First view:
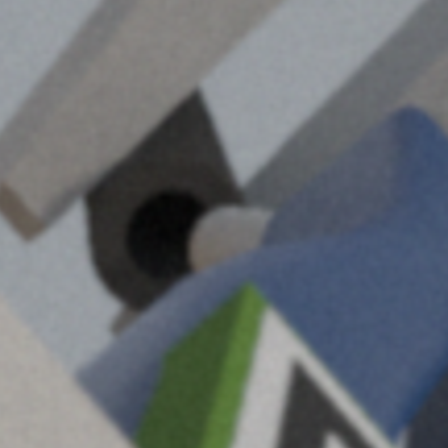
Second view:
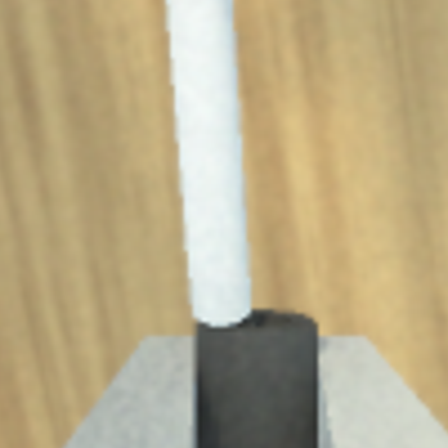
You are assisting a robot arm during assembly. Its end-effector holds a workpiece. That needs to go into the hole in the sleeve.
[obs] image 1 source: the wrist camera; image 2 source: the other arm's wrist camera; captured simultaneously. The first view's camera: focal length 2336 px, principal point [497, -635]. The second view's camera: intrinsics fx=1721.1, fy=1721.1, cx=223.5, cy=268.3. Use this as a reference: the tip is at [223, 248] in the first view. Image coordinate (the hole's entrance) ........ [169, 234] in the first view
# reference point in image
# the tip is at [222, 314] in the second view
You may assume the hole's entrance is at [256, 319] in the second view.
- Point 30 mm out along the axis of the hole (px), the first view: [199, 353]
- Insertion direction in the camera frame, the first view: [-0.20, 0.11, 0.97]
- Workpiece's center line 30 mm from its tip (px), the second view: [200, 18]
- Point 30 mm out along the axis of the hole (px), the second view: [257, 8]
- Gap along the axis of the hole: 0.1 cm
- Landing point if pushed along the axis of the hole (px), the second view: [222, 324]
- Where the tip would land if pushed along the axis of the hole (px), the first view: [222, 245]
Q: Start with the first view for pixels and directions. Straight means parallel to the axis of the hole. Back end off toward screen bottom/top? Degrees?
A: Toward screen top, 10°
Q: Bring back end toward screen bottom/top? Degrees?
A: Toward screen bottom, 10°
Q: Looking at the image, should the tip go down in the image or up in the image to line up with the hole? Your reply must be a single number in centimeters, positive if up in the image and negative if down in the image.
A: 0.1
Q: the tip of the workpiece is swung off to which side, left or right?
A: left
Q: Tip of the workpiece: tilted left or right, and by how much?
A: Left by 17°
